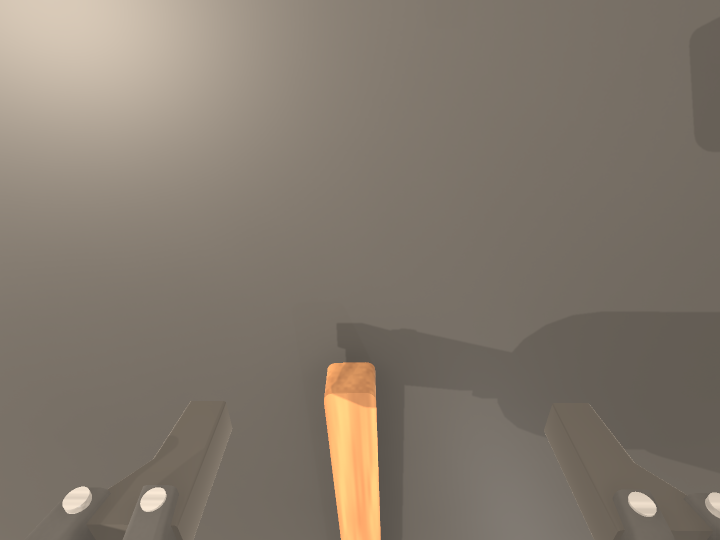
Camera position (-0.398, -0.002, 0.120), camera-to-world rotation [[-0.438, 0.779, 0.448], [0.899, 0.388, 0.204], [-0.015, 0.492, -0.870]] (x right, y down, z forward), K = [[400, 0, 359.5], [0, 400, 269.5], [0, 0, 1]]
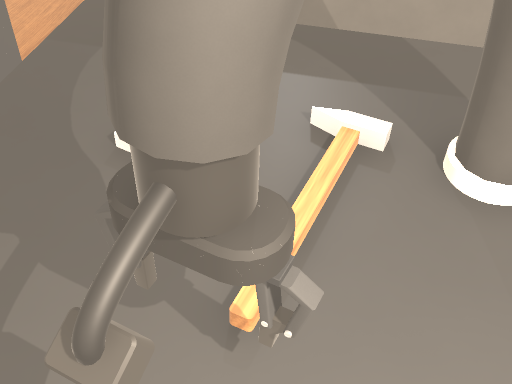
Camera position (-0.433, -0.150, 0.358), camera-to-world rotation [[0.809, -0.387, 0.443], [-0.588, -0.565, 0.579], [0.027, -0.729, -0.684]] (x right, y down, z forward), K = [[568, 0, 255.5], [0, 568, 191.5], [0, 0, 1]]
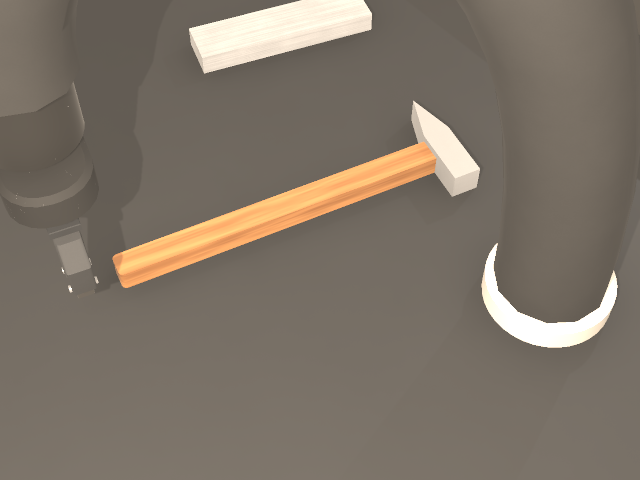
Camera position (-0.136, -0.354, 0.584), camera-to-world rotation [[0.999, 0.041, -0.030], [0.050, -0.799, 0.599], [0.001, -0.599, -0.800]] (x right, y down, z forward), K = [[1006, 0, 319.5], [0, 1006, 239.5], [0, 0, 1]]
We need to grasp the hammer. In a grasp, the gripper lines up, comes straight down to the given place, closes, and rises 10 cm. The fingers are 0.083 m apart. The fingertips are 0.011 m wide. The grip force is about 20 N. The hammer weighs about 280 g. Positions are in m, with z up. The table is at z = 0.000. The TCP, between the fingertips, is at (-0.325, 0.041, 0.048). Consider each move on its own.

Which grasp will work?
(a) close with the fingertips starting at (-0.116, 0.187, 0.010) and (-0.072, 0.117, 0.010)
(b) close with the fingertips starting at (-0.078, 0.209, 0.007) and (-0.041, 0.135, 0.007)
(a)

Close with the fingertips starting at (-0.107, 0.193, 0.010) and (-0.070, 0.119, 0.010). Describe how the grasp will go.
It's held firmly, and lifts cleanly.

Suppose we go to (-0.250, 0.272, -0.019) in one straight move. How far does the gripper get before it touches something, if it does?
About 0.182 m

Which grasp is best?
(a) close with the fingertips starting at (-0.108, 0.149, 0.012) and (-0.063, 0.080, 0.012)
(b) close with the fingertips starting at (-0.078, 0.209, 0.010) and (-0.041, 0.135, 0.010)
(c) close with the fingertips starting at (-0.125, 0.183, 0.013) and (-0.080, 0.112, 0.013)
(c)

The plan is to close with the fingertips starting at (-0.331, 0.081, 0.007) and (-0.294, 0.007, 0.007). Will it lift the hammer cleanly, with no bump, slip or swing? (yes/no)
no

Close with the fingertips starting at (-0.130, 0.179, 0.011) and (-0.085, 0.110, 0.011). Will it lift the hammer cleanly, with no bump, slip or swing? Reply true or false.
true

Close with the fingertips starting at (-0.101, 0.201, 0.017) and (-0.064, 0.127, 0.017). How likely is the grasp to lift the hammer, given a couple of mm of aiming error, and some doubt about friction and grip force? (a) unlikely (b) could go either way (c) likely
b

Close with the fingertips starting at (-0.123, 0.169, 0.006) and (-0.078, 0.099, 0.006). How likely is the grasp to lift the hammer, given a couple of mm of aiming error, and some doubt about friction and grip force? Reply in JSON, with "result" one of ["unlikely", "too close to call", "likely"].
{"result": "likely"}

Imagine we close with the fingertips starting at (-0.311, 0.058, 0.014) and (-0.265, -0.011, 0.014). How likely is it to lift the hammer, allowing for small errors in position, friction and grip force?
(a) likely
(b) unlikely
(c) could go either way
b

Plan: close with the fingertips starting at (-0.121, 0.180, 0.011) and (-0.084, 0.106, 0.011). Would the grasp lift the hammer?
Yes.
